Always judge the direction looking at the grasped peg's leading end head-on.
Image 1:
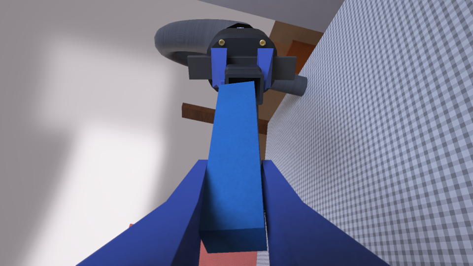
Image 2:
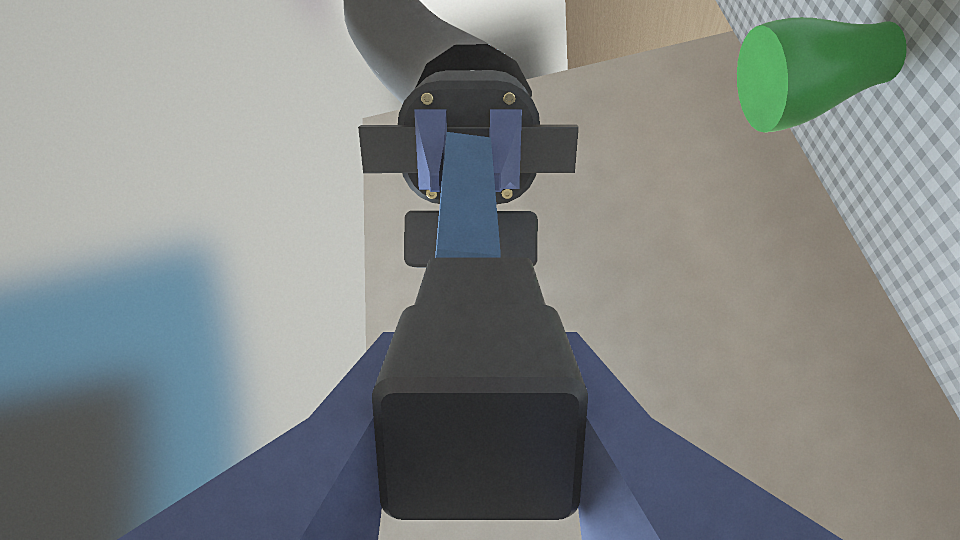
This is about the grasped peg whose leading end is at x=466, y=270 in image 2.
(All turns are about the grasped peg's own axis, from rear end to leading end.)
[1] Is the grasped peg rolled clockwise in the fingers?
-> Yes
